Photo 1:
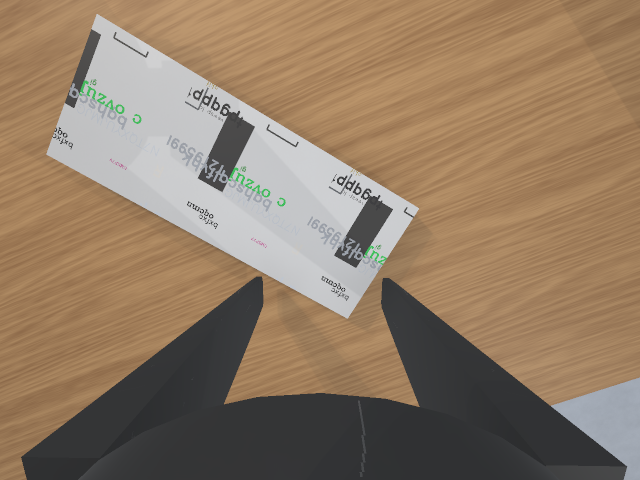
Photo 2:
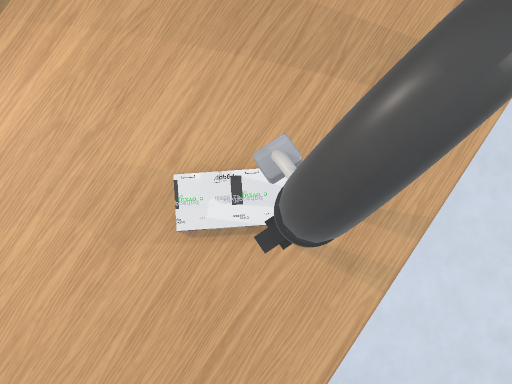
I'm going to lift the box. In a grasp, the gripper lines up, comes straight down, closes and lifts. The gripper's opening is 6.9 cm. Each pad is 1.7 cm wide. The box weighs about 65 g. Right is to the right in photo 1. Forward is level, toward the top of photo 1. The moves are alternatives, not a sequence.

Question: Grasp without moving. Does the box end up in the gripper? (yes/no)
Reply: no

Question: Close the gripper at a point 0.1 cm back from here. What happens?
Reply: It slips out as the fingers close.

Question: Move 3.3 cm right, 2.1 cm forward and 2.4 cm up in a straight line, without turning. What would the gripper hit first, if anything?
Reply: The box

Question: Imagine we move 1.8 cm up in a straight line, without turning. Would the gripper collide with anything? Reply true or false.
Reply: false

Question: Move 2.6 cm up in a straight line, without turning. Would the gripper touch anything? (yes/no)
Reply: no

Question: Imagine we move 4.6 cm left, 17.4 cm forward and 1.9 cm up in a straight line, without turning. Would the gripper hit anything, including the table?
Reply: Yes

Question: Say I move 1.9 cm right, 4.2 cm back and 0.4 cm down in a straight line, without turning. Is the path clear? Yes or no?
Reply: Yes
